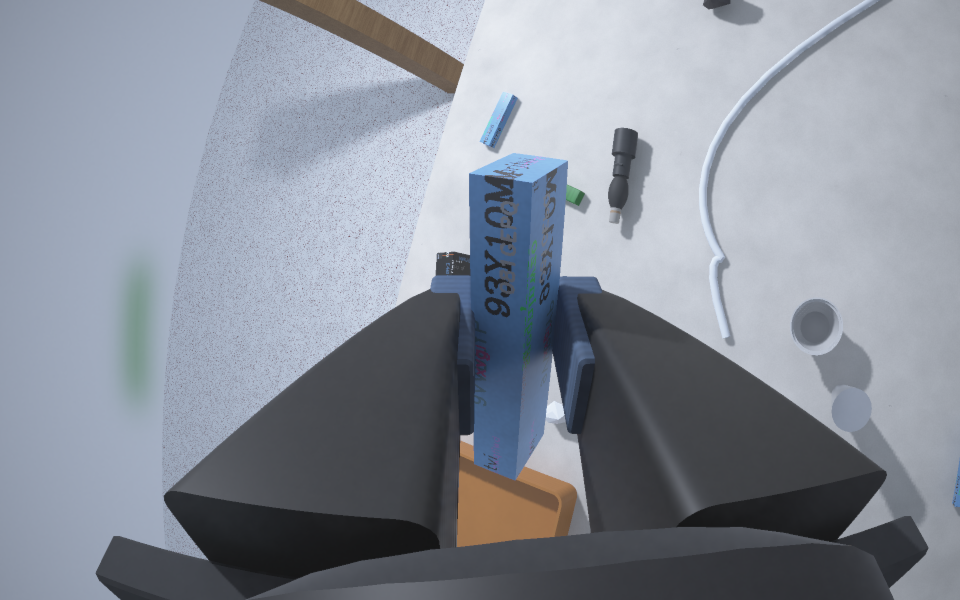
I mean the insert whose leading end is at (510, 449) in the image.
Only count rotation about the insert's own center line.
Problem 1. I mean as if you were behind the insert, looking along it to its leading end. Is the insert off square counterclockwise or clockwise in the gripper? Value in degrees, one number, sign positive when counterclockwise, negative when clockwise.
-28

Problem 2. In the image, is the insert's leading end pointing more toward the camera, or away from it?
Away

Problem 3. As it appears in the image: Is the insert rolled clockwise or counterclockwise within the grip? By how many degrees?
Clockwise, 28 degrees

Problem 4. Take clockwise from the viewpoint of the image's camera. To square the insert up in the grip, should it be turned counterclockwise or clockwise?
Counterclockwise
